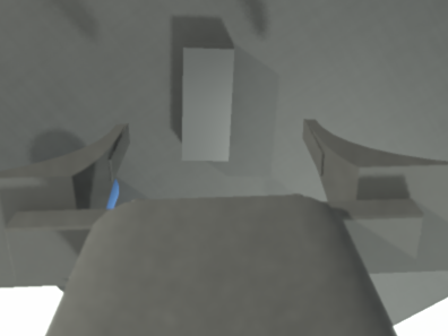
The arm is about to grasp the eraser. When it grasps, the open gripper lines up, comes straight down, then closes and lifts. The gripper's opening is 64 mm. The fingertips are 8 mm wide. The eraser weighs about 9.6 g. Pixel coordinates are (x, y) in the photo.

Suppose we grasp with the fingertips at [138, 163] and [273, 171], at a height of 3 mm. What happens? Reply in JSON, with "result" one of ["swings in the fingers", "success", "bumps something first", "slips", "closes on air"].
{"result": "closes on air"}
